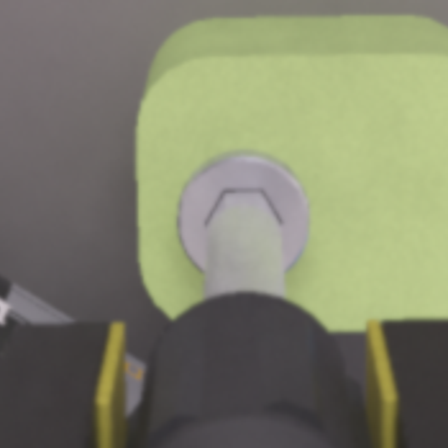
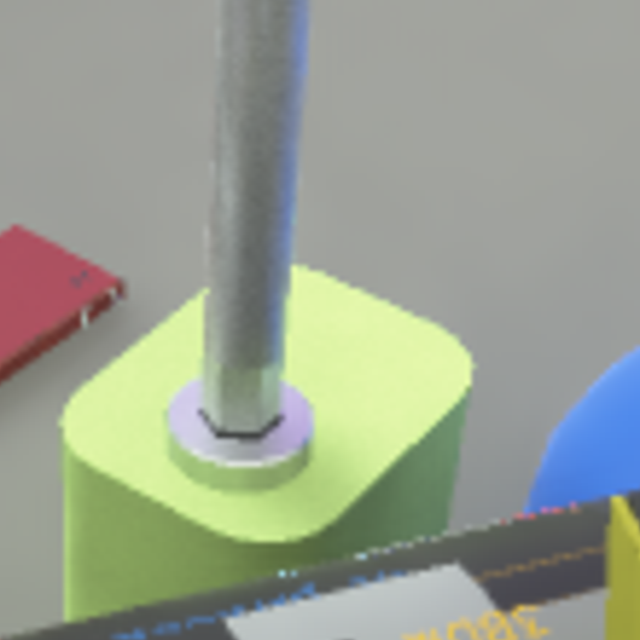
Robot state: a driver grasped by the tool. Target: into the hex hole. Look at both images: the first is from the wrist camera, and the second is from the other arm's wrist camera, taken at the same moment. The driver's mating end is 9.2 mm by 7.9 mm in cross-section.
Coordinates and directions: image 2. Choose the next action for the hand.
It's lined up and straight, so guide it straight in.
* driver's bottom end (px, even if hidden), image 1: (243, 222)
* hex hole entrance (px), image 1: (243, 223)
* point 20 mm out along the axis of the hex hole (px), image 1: (243, 264)
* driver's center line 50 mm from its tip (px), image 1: (245, 338)
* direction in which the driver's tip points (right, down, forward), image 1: [0.02, -0.31, 0.95]
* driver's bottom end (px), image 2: (239, 413)
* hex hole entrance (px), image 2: (241, 414)
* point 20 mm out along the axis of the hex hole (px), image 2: (250, 274)
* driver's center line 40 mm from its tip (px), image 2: (258, 112)
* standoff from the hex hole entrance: 0 mm
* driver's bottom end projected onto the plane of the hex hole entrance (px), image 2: (239, 414)
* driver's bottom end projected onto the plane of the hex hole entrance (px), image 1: (243, 221)
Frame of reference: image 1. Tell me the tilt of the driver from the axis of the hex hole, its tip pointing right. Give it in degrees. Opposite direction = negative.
0
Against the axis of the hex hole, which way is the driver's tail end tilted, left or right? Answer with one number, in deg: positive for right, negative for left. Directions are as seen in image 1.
0
